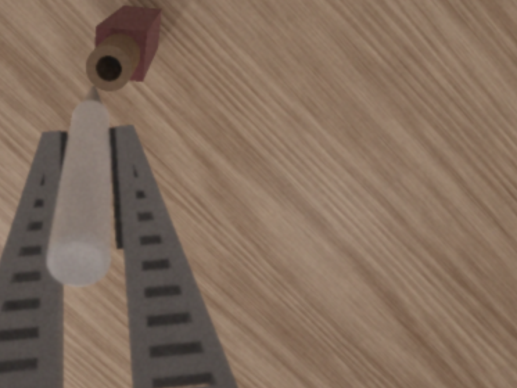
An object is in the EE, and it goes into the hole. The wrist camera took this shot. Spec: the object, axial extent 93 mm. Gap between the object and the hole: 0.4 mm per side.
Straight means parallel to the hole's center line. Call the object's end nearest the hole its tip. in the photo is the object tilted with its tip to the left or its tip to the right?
left

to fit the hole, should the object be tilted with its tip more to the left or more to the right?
right

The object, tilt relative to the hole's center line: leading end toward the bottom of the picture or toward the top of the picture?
Up

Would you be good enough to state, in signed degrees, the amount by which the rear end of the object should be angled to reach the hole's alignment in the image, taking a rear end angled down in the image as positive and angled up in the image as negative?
-3°
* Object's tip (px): (93, 88)
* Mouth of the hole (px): (108, 68)
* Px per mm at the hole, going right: 2.8
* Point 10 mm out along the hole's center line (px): (104, 74)
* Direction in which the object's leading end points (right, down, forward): [-0.08, -0.37, 0.92]

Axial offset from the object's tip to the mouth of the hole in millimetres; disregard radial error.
Hard to tell when looking along the axis: roughly 25 to 46 mm. A look from the side would settle it.
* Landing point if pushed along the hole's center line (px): (108, 68)
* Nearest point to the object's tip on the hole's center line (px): (93, 88)
